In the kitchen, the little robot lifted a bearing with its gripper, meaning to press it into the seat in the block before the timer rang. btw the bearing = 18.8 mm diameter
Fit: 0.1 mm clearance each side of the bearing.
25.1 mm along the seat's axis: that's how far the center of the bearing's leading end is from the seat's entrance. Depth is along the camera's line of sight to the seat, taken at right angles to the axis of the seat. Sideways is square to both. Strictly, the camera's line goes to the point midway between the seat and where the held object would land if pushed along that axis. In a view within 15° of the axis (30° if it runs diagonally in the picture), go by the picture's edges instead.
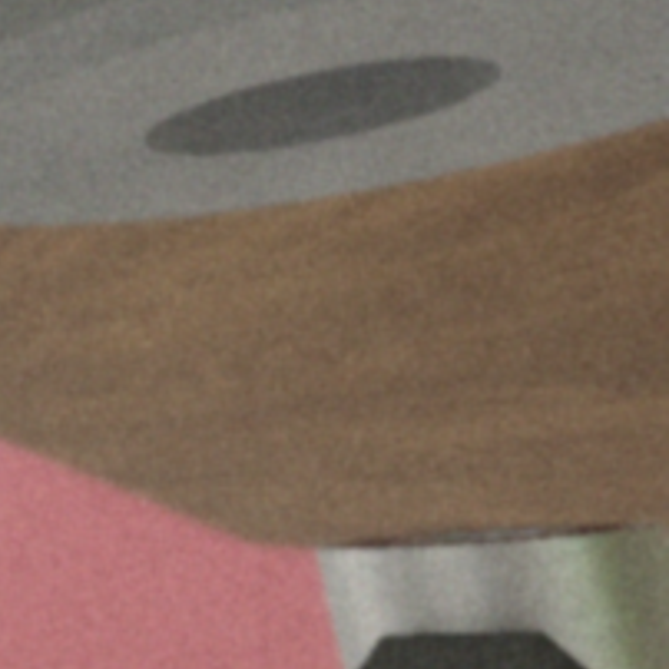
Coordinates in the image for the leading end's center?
(480, 535)
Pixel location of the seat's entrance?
(313, 111)
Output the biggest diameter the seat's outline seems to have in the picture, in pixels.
365 px
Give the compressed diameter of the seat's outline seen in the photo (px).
70 px
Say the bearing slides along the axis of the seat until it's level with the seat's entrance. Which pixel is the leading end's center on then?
(375, 151)
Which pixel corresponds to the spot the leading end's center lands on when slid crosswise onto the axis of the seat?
(430, 558)
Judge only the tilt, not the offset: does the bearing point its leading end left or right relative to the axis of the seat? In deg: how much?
0 degrees
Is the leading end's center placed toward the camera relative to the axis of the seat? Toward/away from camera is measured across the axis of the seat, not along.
No
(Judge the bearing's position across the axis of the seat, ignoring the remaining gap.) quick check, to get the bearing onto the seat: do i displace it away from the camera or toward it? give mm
toward the camera, 16.5 mm
